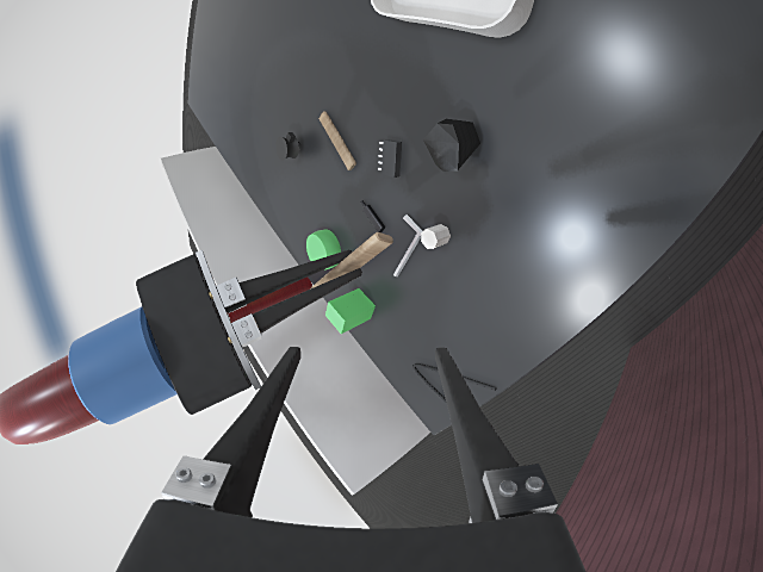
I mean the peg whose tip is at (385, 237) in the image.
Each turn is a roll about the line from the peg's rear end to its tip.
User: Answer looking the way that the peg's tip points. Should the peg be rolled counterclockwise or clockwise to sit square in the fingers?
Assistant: clockwise
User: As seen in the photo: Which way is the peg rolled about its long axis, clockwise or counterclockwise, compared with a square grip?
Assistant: clockwise
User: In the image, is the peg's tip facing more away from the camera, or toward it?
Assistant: toward
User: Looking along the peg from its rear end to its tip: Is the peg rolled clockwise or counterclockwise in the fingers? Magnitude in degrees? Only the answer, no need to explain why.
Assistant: 24 degrees counterclockwise
